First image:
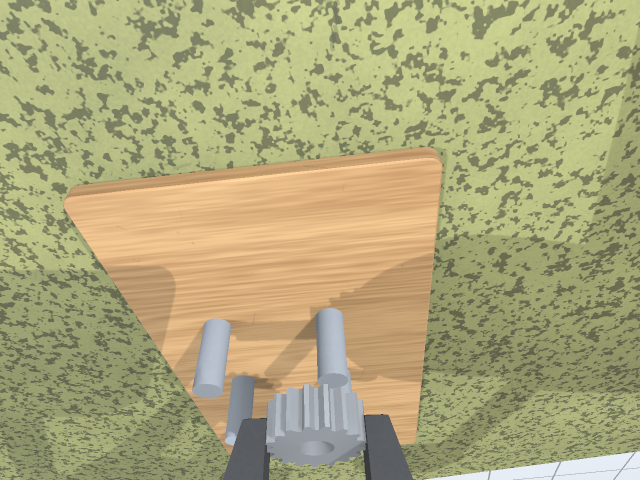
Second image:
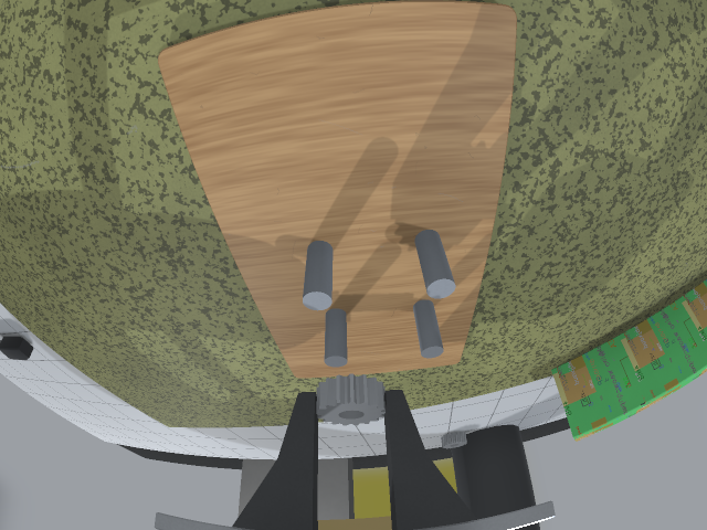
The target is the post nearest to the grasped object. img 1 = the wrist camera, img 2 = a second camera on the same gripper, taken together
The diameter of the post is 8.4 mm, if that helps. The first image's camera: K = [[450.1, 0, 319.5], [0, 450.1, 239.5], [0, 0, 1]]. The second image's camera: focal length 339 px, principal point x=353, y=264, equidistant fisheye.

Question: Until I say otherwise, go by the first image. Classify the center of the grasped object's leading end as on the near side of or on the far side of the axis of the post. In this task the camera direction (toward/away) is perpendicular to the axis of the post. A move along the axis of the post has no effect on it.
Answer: near side
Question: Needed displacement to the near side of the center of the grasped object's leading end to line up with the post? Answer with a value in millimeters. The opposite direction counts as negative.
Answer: -4
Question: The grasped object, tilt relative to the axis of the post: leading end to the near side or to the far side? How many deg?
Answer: 0 deg
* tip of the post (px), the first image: x=332, y=380
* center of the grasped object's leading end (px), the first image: x=315, y=407
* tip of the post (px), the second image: x=335, y=361
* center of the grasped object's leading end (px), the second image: x=350, y=389
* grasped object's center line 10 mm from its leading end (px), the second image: x=351, y=414
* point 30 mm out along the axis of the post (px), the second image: x=336, y=440
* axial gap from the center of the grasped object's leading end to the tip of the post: 9 mm
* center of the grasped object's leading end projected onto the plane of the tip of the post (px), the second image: x=350, y=366
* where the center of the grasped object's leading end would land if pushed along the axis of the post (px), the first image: x=314, y=373
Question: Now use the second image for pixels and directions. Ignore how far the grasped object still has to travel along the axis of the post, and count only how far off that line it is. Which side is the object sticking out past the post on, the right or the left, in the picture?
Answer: right
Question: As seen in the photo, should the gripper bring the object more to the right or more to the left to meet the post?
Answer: It should bring it more to the left.
